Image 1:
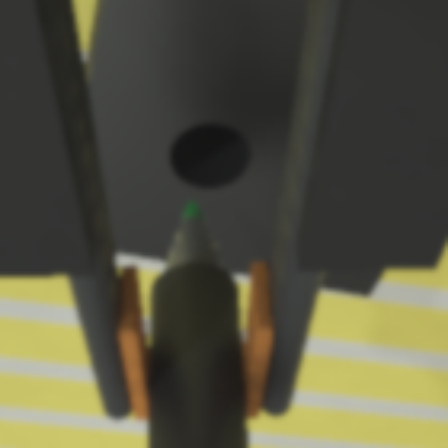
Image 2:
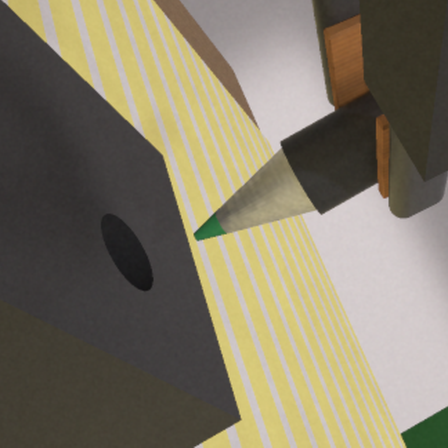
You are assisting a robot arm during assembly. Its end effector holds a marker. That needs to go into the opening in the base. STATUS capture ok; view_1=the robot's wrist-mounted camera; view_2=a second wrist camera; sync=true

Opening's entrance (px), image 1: (209, 157)
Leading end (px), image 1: (192, 204)
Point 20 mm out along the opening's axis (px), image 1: (212, 225)
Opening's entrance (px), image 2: (128, 251)
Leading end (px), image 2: (195, 237)
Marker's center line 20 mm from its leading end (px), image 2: (288, 185)
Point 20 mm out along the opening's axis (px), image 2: (220, 199)
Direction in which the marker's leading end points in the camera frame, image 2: [-0.87, 0.49, -0.05]
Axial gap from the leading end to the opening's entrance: 1.24 cm
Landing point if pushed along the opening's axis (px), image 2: (138, 270)
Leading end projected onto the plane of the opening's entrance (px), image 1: (192, 163)
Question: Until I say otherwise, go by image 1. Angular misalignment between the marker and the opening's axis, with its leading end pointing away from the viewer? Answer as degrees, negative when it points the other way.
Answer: -1
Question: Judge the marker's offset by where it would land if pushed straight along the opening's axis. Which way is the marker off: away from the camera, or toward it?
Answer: away
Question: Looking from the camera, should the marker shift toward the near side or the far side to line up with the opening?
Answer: Near side
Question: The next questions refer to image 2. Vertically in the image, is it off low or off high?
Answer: Low
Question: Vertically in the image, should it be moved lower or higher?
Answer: Higher
